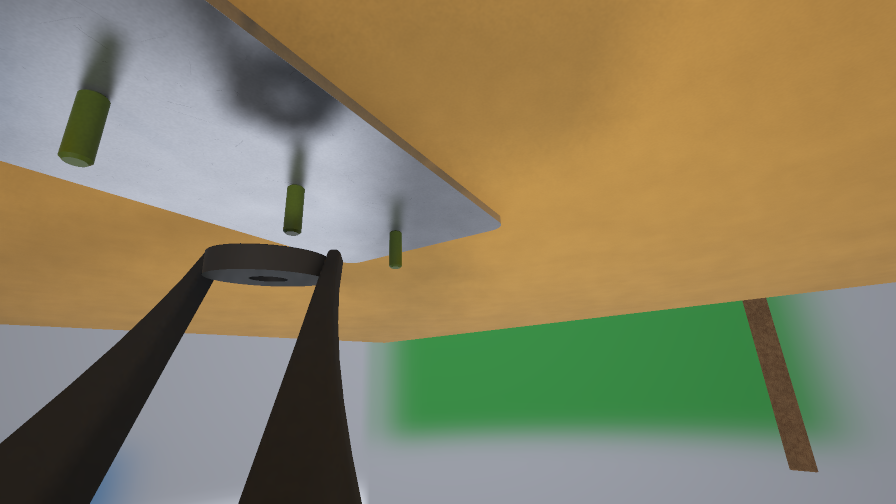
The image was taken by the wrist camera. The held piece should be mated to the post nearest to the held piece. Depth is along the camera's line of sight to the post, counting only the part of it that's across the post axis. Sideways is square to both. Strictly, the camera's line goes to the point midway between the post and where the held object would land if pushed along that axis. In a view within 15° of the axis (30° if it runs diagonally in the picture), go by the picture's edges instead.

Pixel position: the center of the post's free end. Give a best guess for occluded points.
[292, 233]
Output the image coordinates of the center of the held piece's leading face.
[270, 256]
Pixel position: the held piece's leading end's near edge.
[270, 244]
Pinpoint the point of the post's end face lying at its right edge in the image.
[298, 234]
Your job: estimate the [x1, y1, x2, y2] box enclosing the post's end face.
[285, 231, 298, 235]
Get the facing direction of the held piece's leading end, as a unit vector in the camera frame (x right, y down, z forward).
[-0.01, -0.97, 0.22]
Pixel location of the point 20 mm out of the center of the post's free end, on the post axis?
[287, 284]
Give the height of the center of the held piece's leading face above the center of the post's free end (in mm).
12.0
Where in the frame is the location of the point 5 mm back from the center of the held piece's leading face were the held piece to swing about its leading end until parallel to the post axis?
[269, 270]
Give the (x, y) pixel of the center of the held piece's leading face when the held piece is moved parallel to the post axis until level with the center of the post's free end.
[274, 225]
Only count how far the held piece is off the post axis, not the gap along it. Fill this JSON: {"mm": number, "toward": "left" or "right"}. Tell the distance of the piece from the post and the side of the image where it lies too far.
{"mm": 6.4, "toward": "left"}
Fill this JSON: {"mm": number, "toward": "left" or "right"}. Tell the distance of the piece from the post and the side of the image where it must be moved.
{"mm": 6.4, "toward": "right"}
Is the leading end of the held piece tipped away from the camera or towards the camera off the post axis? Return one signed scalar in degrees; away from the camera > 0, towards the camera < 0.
-5
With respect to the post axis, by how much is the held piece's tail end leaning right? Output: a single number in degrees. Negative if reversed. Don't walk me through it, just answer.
0
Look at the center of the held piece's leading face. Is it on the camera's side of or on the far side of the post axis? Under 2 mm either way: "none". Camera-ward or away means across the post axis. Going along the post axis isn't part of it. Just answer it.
Camera's side
